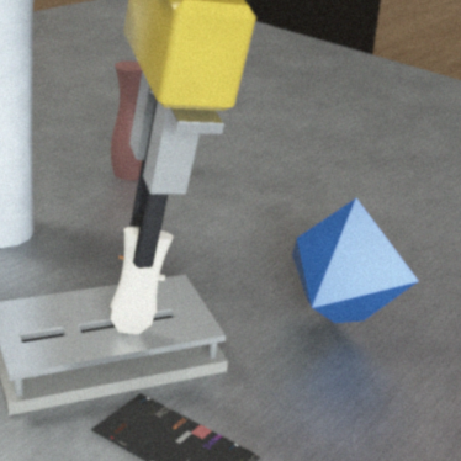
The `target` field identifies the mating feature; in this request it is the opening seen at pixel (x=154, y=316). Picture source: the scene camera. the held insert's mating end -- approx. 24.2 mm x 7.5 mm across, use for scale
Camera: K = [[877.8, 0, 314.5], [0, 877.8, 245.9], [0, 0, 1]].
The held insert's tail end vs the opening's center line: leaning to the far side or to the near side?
Near side
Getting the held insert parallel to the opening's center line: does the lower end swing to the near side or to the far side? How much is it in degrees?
Near side, 8°
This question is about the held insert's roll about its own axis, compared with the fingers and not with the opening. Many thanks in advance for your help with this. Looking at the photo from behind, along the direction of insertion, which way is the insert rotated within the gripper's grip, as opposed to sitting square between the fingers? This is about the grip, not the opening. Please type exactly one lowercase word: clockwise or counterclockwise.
clockwise
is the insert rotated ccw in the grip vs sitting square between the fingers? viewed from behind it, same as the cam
no
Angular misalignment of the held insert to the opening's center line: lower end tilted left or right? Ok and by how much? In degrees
Left, 8°
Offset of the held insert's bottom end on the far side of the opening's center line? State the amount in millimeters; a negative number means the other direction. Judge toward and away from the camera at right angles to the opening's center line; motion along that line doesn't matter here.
-18.1
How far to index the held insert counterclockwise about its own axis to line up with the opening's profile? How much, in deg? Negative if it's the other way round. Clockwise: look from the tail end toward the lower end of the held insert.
19
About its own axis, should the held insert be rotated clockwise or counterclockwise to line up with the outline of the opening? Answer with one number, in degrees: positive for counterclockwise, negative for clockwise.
19
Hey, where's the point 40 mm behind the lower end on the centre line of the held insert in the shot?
(139, 281)
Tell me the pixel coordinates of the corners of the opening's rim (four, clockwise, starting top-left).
(133, 315), (171, 309), (175, 316), (137, 322)
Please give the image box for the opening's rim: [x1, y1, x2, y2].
[133, 309, 175, 322]
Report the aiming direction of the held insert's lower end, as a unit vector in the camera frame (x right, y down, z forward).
[-0.27, 0.78, 0.56]
